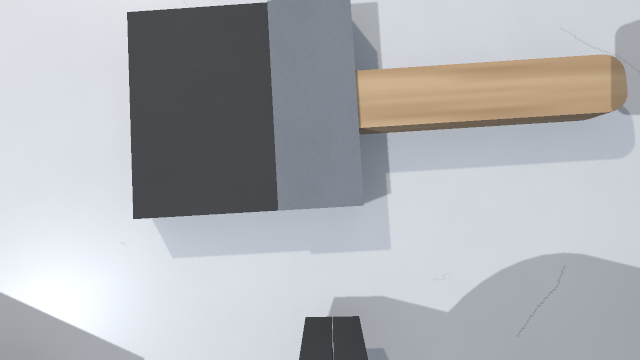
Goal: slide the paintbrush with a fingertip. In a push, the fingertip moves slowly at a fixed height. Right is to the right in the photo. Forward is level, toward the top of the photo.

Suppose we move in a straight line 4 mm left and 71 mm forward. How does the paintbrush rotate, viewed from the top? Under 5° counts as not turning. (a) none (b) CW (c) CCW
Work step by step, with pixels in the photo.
The push goes from (332, 335) to (318, 108).
In the photo, it goes mostly up.
The center of mass is at (319, 106).
The push's line passes through the center of mass.
Pushing up, through the center of mass, slides it with almost no turn.
Answer: a
